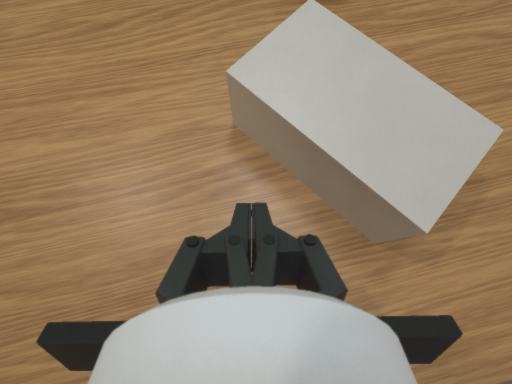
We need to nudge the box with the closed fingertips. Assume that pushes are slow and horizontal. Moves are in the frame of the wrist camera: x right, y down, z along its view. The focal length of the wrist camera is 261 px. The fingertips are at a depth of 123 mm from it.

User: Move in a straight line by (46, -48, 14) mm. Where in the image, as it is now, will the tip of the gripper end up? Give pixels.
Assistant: (339, 125)

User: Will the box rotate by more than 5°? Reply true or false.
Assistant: false

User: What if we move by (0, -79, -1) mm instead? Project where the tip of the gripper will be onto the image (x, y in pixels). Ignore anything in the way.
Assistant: (251, 51)
